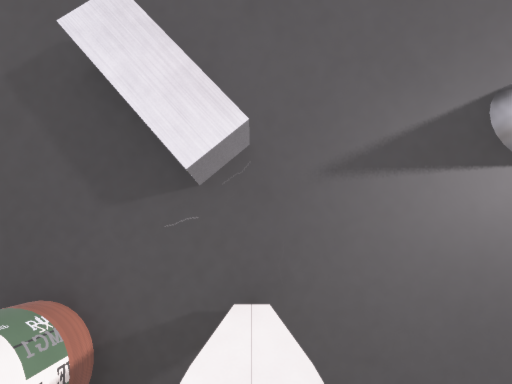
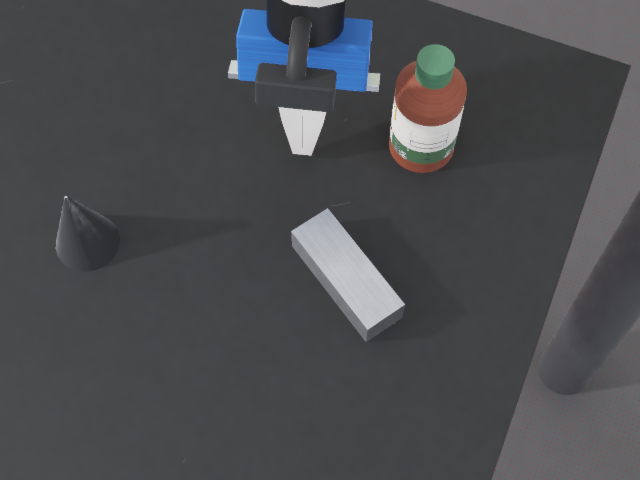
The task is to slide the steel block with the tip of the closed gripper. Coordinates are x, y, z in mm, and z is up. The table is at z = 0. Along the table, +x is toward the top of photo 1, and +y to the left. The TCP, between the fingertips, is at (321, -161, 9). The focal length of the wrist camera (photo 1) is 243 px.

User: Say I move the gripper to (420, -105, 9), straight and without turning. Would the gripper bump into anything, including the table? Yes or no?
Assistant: Yes
